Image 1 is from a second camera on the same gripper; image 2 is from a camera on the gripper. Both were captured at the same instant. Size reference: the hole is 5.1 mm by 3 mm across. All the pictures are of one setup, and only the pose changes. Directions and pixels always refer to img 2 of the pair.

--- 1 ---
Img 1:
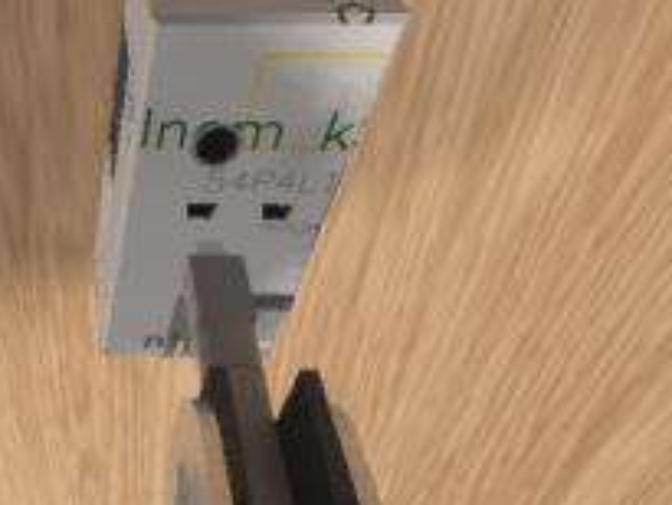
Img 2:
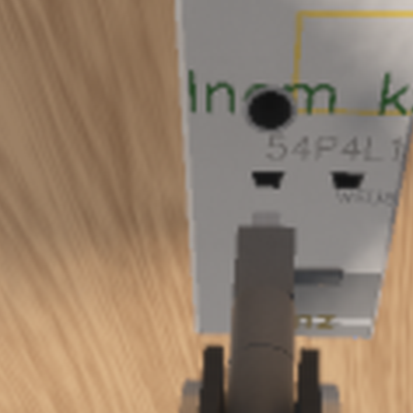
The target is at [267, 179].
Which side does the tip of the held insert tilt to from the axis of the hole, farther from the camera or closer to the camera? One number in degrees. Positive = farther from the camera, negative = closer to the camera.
0
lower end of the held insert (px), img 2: [266, 216]
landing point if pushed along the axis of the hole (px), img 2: [267, 179]
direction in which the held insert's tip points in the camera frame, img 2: [0.07, -0.78, 0.62]
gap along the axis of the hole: 9 mm

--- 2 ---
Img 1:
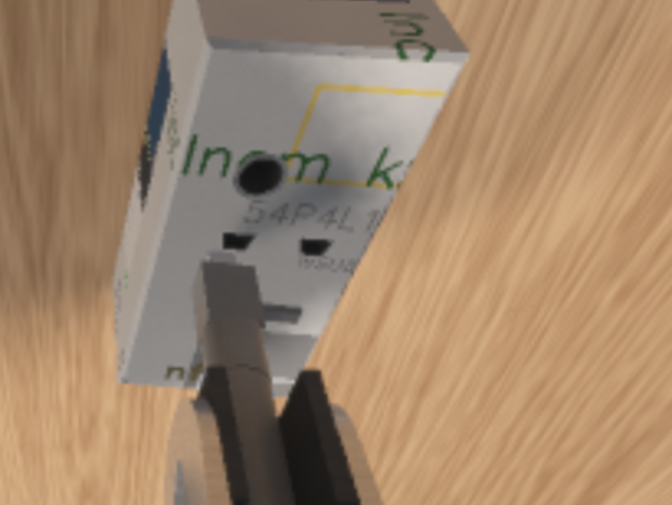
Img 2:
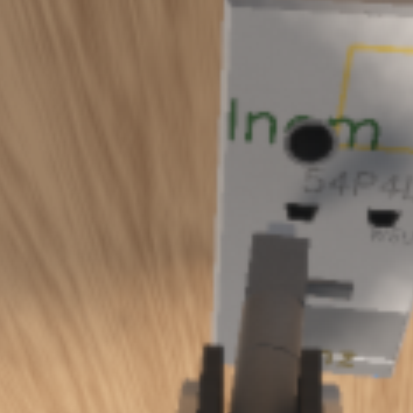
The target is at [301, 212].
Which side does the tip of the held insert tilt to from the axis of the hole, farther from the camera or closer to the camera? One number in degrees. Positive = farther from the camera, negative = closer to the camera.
2
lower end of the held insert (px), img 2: [281, 227]
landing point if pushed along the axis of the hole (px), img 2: [281, 216]
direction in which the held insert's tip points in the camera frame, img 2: [0.13, -0.74, 0.66]
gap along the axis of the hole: 3 mm

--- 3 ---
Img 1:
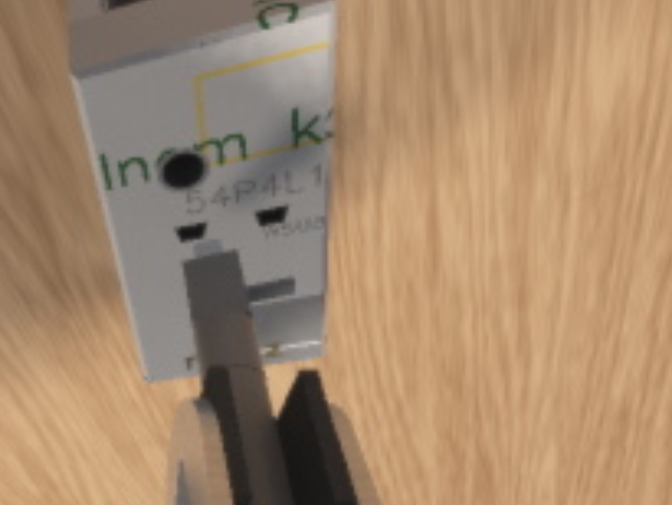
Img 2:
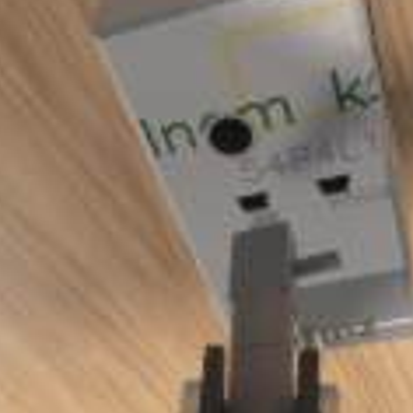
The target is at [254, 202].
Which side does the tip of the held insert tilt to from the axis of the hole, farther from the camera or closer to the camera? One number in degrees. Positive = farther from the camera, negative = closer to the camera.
0
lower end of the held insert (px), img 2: [266, 216]
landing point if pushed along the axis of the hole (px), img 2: [267, 200]
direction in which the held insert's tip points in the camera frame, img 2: [0.07, -0.78, 0.62]
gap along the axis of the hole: 4 mm

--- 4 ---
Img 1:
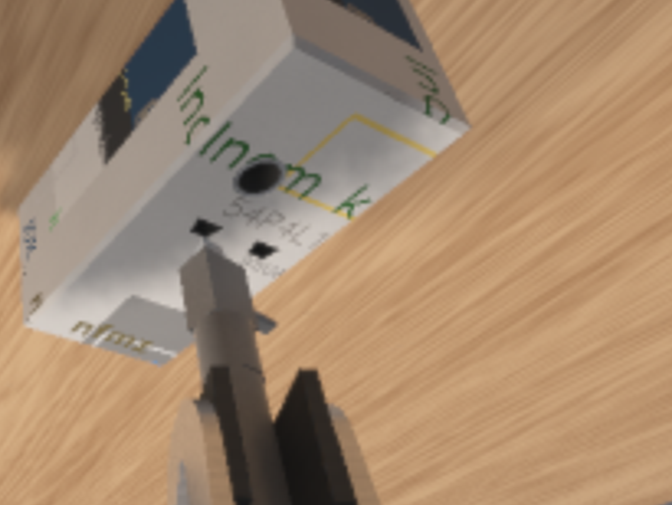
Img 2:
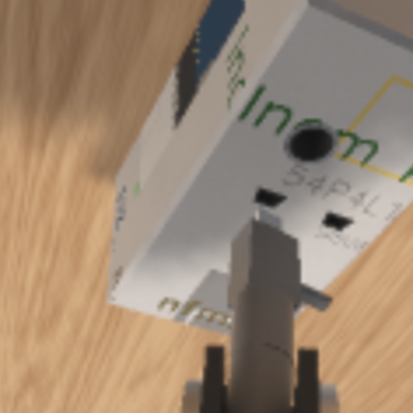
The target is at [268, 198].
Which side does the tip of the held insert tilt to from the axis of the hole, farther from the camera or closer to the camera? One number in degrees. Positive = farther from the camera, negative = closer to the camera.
8
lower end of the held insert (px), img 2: [266, 216]
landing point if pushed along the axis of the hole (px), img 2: [265, 193]
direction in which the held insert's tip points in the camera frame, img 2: [0.07, -0.78, 0.62]
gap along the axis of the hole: 5 mm

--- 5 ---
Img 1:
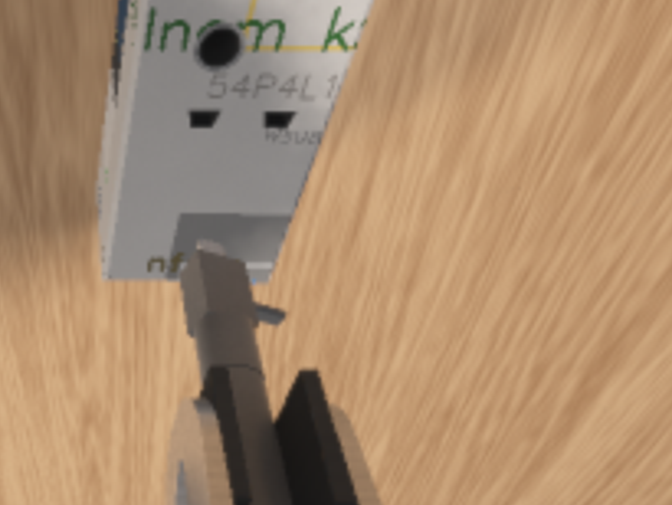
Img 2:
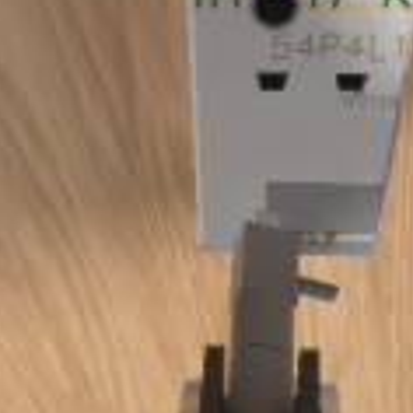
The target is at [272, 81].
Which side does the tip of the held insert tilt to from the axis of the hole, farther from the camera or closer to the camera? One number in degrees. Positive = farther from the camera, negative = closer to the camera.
0
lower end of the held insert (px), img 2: [266, 216]
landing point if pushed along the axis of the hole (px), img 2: [269, 129]
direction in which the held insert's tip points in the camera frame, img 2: [0.07, -0.78, 0.62]
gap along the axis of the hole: 23 mm
